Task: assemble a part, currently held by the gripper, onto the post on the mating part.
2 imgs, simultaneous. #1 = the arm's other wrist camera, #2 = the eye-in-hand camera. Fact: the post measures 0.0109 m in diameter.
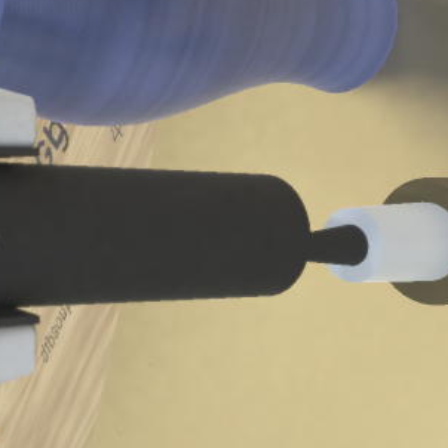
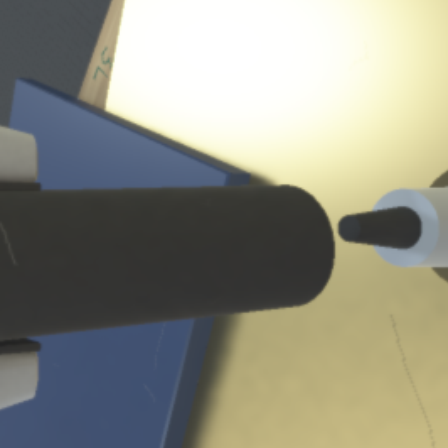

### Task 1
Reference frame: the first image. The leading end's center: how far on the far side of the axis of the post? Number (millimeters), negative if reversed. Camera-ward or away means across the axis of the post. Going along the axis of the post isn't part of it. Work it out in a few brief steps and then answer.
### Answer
The first image: leading end at (264, 234), post at (296, 247)
The second image: leading end at (287, 245), post at (348, 228)
Let g be the gap along the axis, d the offset away from the first image's camera, and s the offset downward in the first image
s ≈ -1.7 mm
In the first image it looks 3.4 mm out along the axis: 0.7 g + 0.71 d + 0.01 s = 3.4
In the second image it looks 6.7 mm out along the axis: 0.64 g - 0.76 d + 0.06 s = 6.7
Solving: g = 7.5 mm, d = -2.6 mm
So: -2.6

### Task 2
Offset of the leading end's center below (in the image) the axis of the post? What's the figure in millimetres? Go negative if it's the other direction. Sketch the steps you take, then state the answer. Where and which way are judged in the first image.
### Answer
Leading end at (264, 234), post at (296, 247)
Gap along the axis ≈ 7.5 mm
Pushed straight on, it lands at (311, 233)
Its miss has a component of 14.1 px up in the image
Scale that way ≈ 8.1 px/mm
Offset = 14.1 / 8.1 = 1.7 mm
So: -1.7

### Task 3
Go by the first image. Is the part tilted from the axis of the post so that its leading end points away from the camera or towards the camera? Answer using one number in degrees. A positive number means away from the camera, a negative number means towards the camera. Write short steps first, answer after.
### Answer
If it were straight, the part would be seen about 46° from end-on
It's seen about 46° from end-on
Its rear end leans 46 - 46 = 0°
So: 0
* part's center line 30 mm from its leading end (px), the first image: (43, 234)
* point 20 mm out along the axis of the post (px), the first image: (166, 254)
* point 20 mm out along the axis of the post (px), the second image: (218, 230)
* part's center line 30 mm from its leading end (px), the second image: (66, 260)
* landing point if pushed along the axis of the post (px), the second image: (332, 244)

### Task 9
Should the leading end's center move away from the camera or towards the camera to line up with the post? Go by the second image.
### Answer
towards

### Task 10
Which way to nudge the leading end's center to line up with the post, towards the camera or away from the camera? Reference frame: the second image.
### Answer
towards
